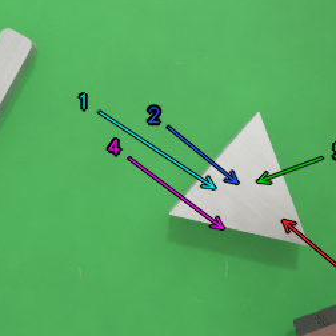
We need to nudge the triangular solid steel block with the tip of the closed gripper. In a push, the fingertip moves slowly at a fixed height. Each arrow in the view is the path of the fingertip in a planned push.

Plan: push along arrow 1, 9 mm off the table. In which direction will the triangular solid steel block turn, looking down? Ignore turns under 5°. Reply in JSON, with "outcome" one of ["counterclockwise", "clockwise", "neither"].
{"outcome": "counterclockwise"}
